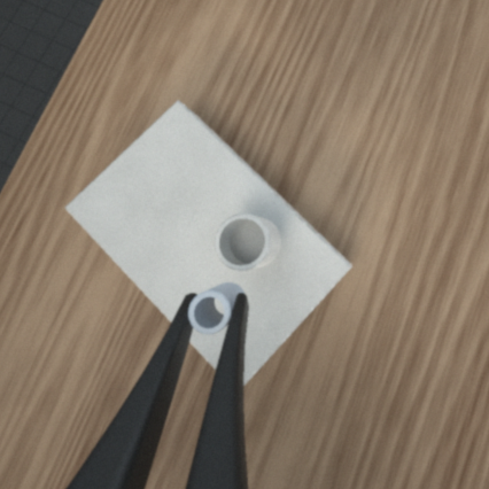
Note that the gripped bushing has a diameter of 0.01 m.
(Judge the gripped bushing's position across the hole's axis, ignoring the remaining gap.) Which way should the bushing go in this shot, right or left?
It should go right.
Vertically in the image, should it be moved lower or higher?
Higher
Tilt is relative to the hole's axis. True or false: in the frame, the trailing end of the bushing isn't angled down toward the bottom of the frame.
False
